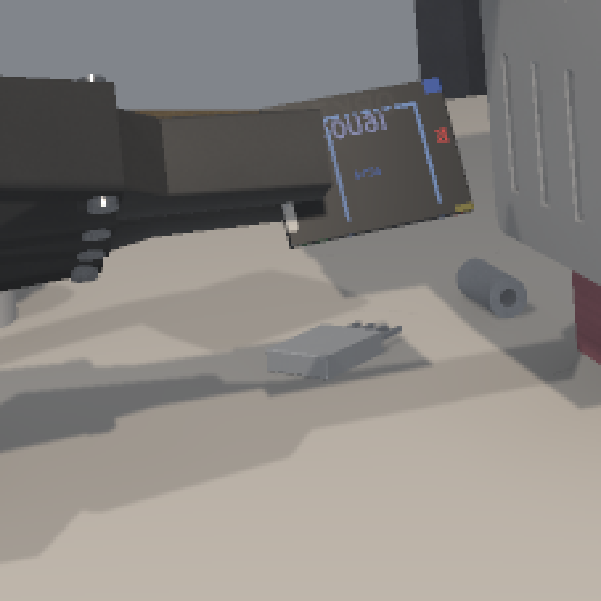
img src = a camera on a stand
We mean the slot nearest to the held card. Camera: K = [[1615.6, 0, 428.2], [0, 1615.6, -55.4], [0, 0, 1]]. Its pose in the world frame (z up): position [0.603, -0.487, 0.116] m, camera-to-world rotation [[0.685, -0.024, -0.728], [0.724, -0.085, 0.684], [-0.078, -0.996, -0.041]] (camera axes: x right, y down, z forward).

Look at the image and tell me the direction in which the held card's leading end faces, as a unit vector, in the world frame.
[0.44, 0.90, 0.05]
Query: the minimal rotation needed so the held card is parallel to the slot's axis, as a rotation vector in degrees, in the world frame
[-3, 1, 0]
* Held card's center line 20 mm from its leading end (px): (344, 164)
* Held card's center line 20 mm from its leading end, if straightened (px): (343, 158)
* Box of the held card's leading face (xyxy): [436, 77, 474, 212]
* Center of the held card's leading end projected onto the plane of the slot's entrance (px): (539, 133)
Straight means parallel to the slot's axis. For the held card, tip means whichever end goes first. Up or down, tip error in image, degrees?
Up 3°
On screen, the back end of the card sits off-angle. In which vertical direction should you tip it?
Up
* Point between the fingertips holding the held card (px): (315, 164)
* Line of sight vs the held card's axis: 73°
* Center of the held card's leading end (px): (455, 143)
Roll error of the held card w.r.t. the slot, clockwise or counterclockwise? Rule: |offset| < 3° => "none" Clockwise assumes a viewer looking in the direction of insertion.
Counterclockwise
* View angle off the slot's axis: 70°
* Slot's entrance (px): (540, 134)
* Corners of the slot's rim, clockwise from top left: (531, 63), (537, 64), (548, 205), (542, 203)
